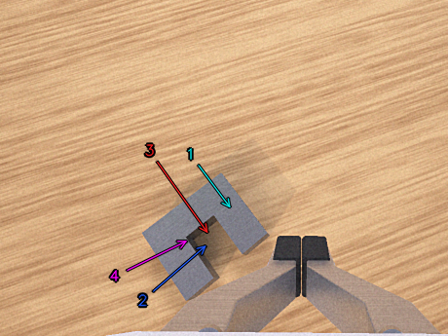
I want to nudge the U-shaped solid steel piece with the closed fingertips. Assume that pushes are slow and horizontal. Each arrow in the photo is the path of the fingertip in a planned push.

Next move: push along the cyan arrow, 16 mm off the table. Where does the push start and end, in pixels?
From [198, 165] to [229, 206]

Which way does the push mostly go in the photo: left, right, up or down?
down

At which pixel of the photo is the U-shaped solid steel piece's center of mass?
[205, 231]

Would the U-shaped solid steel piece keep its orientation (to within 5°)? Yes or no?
No
